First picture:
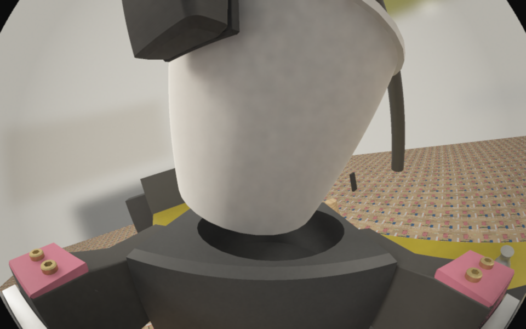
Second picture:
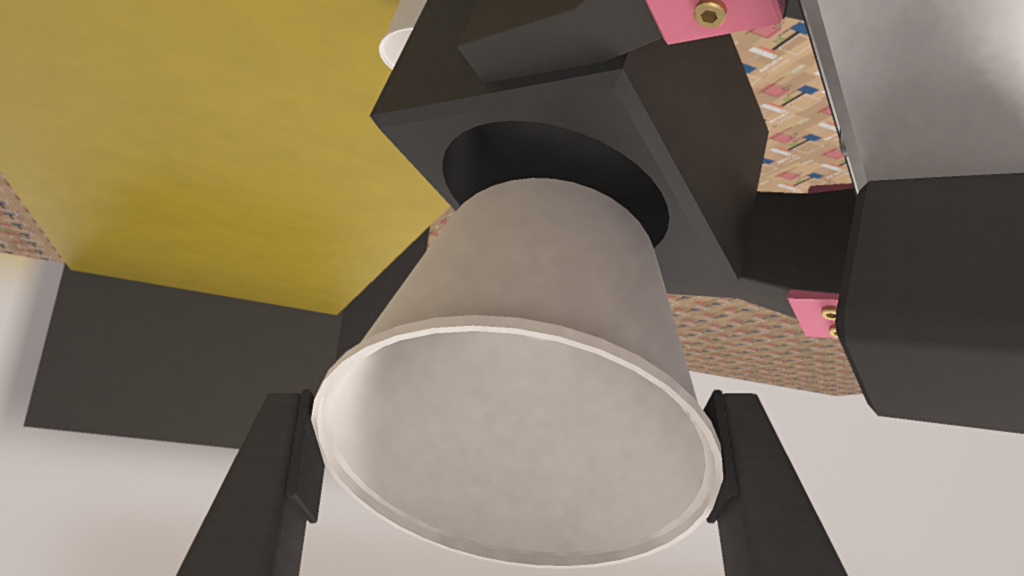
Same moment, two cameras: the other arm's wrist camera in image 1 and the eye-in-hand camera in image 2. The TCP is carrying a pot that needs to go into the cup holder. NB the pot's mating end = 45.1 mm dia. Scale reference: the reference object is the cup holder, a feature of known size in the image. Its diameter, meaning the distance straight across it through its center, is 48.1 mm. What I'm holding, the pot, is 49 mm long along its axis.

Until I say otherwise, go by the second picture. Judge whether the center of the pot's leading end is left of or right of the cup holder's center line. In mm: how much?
3.3 mm right
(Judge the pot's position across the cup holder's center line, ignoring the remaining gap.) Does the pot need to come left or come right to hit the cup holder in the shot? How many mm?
Left, 3.3 mm
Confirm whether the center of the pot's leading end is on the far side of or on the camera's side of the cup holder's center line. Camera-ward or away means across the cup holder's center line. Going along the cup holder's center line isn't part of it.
far side
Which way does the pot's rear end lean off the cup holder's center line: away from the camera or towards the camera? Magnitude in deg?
21° towards
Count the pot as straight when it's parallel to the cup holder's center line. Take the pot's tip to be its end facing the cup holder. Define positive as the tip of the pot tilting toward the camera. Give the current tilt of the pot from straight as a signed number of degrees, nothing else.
-21
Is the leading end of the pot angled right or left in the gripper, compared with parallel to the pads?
right
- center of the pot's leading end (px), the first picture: (247, 187)
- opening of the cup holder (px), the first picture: (271, 222)
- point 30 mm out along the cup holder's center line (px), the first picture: (273, 130)
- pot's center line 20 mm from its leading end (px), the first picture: (261, 129)
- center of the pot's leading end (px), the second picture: (546, 267)
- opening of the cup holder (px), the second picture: (552, 200)
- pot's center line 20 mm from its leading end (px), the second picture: (534, 337)
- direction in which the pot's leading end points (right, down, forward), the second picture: [0.15, -0.68, 0.71]
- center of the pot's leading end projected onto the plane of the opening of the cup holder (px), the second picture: (561, 223)
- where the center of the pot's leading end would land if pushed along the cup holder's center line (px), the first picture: (247, 219)
